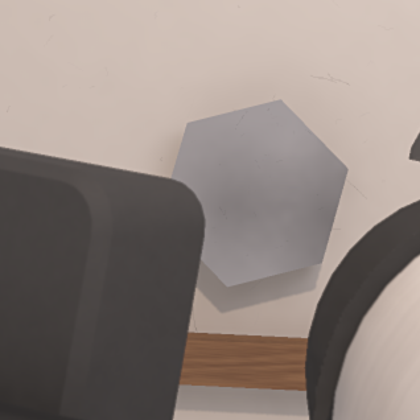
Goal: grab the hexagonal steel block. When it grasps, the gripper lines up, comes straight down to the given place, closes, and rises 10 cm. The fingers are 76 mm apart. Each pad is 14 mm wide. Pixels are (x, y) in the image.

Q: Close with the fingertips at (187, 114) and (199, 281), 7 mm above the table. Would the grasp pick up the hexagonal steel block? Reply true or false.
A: false
